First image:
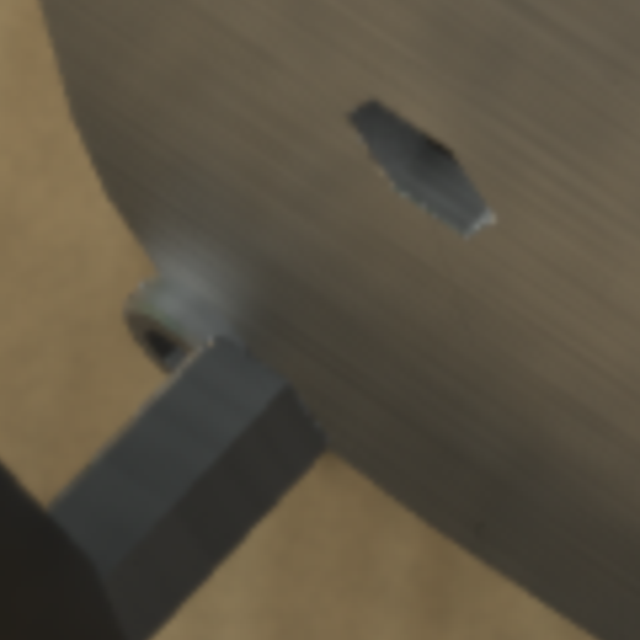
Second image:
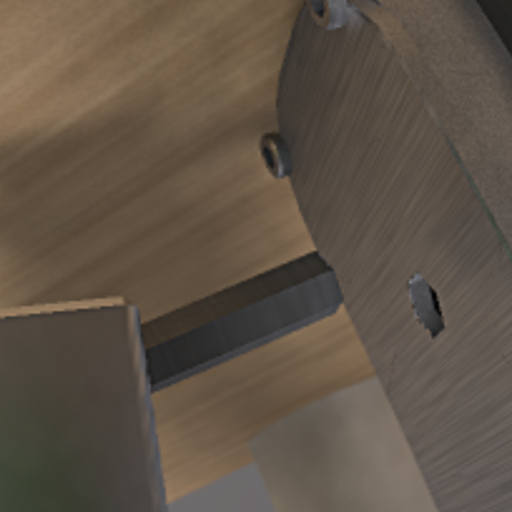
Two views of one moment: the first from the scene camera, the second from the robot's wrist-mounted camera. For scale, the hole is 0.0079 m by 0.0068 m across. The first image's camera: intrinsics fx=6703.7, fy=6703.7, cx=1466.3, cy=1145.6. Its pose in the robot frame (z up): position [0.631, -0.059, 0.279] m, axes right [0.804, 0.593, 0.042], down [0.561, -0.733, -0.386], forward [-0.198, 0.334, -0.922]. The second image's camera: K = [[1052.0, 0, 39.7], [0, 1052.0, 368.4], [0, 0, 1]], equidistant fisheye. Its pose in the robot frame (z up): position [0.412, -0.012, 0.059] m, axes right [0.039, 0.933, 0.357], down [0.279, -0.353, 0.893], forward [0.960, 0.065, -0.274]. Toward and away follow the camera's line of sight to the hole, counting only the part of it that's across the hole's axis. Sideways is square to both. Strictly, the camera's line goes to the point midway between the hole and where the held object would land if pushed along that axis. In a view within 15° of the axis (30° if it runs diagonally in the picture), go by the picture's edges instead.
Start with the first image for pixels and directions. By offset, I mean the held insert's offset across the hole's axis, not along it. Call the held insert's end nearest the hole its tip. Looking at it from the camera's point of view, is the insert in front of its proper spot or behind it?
behind
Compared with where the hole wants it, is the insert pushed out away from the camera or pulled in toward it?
Pushed out
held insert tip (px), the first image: (264, 395)
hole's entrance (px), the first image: (419, 168)
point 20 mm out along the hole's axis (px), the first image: (104, 511)
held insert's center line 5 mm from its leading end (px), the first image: (187, 477)
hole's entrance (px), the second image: (425, 305)
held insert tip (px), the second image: (328, 281)
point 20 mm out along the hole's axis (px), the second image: (266, 369)
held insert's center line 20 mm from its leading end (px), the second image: (163, 352)
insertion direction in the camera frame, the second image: [0.93, -0.36, 0.05]
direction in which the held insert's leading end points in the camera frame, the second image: [0.92, -0.39, 0.06]
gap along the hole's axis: 9.7 mm
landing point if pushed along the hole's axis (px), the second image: (403, 251)
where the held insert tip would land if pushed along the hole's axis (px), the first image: (413, 232)
